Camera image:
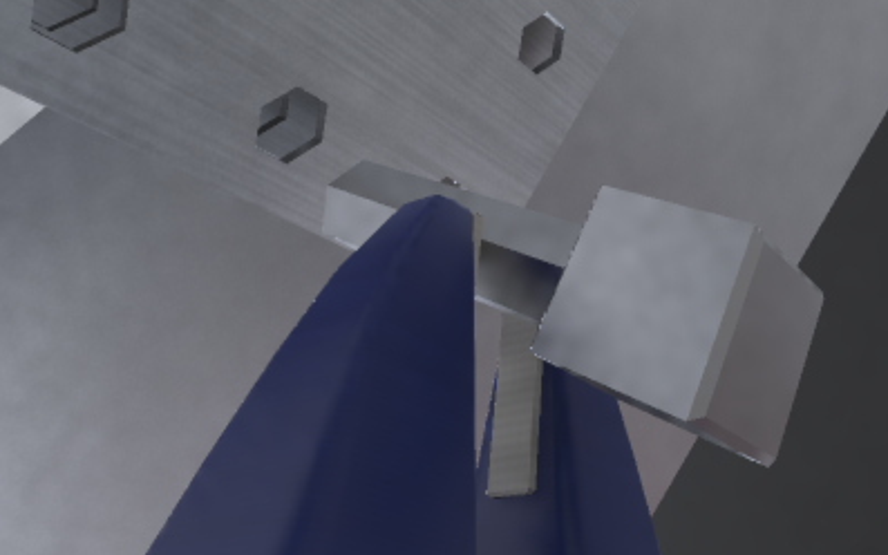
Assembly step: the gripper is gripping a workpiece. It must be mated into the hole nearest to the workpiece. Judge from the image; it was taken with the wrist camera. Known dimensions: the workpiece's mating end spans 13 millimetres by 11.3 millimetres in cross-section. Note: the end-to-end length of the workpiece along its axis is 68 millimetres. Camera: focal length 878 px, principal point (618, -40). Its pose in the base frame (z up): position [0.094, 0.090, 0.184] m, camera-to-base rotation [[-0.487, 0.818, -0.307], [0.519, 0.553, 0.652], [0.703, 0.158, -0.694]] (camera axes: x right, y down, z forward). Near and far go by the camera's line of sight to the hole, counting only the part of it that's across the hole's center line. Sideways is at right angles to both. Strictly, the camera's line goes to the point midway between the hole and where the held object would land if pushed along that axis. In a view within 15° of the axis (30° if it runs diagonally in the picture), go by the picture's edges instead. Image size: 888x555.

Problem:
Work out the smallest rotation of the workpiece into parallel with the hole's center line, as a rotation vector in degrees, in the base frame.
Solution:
[0, 9, 0]
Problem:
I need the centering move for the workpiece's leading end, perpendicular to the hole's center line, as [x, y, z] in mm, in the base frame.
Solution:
[-3.8, 9.1, 0.0]
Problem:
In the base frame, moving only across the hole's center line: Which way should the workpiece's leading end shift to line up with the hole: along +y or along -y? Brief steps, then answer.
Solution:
Move down in the image ≈ -4.4 mm, along [1.00, -0.07, 0.00]
Move farther from the camera ≈ 8.8 mm, along [0.07, 1.00, 0.00]
y: -4.4 × -0.07 + 8.8 × 1.0 = 9.1 mm
Answer: +y
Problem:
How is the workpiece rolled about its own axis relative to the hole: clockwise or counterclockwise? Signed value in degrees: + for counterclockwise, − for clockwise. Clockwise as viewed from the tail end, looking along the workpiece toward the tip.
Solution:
-2
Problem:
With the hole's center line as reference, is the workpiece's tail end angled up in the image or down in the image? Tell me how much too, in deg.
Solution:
Up, 9°
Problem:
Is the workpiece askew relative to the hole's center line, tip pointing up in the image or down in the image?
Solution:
Down
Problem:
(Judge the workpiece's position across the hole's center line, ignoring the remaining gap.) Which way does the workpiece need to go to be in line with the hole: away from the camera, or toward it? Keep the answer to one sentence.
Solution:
It needs to go away from the camera.
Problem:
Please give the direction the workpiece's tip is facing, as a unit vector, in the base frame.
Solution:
[0.15, -0.01, -0.99]
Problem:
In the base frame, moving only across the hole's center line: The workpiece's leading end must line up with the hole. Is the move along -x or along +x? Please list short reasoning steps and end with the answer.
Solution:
Move down in the image ≈ -4.4 mm, along [1.00, -0.07, 0.00]
Move farther from the camera ≈ 8.8 mm, along [0.07, 1.00, 0.00]
x: -4.4 × 1.0 + 8.8 × 0.07 = -3.8 mm
Answer: -x
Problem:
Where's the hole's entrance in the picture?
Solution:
(292, 125)
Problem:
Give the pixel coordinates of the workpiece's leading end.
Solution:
(358, 204)
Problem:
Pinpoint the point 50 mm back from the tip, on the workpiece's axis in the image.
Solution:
(624, 299)
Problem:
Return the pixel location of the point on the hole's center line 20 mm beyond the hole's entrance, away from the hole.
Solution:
(344, 158)
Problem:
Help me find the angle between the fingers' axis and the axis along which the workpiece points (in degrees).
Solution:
63°
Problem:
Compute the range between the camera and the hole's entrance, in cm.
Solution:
17.9 cm
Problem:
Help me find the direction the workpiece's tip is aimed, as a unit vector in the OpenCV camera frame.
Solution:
[-0.77, -0.03, 0.63]
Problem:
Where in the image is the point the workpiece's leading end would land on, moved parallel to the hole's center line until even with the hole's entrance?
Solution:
(241, 121)
